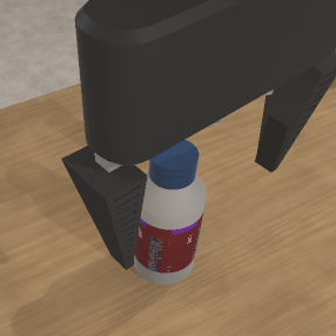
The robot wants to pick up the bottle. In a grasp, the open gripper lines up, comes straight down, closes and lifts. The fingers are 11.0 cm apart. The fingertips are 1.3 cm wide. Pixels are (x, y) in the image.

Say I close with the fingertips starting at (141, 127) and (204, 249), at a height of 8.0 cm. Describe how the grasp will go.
It's held firmly, and lifts cleanly.
